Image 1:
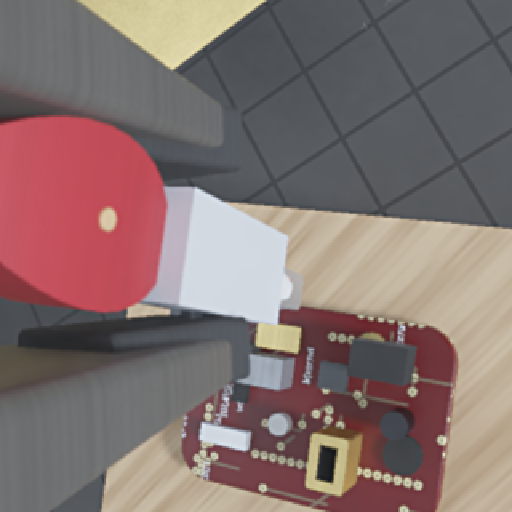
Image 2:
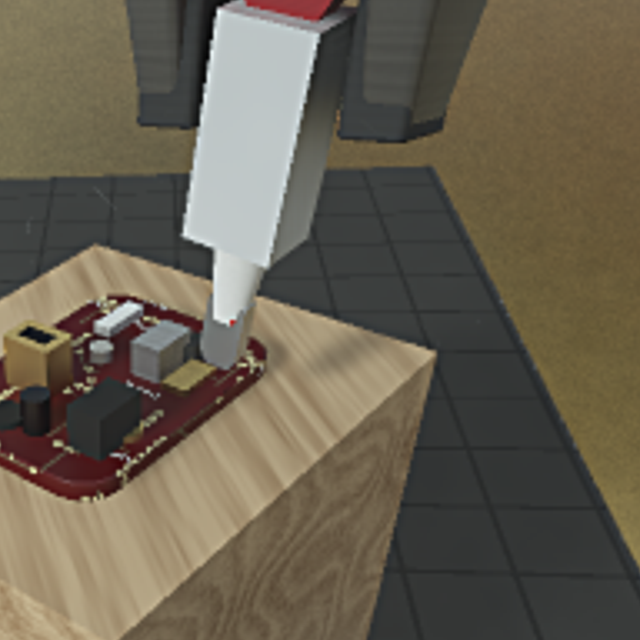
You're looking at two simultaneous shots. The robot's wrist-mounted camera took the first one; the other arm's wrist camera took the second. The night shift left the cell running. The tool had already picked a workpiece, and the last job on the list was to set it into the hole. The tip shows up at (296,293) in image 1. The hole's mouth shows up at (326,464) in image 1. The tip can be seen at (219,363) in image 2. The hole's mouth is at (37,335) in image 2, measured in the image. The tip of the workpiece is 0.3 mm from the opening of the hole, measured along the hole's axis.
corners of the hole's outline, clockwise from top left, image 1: (319,444), (338,448), (333,484), (315,479)
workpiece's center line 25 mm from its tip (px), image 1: (242,275)
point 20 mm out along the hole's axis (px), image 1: (288,488)
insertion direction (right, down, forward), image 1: [0.38, 0.05, 0.92]
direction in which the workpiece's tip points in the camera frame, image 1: [0.38, 0.15, 0.91]
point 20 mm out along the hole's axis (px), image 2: (32,227)
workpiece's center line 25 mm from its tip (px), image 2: (248,221)
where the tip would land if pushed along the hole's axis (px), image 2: (219,365)
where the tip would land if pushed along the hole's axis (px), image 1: (297,293)

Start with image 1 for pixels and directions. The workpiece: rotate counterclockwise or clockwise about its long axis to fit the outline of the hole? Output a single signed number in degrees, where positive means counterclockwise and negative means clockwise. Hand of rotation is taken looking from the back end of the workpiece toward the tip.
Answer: -3

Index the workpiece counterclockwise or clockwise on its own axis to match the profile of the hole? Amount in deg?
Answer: 3° clockwise

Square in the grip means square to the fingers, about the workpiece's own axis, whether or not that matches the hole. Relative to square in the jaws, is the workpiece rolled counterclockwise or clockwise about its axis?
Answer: clockwise

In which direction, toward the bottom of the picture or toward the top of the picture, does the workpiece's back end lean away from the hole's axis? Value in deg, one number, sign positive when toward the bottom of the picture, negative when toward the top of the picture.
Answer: -5

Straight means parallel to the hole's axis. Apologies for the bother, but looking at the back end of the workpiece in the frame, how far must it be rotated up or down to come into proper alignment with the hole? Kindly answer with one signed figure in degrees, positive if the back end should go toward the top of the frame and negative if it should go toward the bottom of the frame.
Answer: -5°

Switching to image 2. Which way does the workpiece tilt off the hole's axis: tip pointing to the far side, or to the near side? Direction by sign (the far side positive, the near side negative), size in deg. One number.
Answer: +3

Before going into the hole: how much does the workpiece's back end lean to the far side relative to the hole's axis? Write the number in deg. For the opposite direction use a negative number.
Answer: -3
